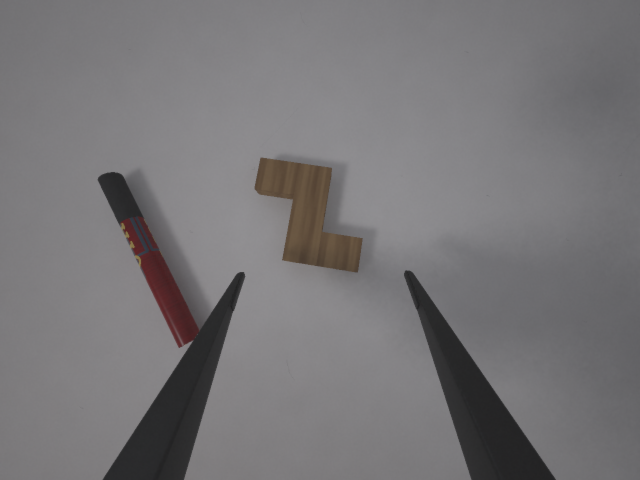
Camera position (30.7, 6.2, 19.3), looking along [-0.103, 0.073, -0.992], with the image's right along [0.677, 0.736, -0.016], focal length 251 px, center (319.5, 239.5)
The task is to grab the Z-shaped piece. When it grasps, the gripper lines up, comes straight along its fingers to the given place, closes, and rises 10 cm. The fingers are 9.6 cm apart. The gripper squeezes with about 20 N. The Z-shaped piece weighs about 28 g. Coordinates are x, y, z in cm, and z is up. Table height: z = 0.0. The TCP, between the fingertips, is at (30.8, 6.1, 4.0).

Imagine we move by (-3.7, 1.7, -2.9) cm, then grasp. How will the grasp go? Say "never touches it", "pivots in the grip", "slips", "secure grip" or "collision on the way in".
secure grip

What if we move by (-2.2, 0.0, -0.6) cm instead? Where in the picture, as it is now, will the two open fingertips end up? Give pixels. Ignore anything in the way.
(225, 247) and (376, 246)

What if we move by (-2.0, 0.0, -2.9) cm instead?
(239, 252) and (371, 251)

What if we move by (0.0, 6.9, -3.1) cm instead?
(327, 211) and (456, 209)

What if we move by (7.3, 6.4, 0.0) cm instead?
(405, 292) and (569, 290)

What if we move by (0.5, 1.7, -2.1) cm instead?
(277, 262) and (416, 260)

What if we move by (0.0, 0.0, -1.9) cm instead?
(253, 273) and (395, 272)

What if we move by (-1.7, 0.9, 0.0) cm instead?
(237, 243) and (394, 241)

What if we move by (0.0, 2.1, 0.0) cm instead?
(271, 250) and (429, 248)
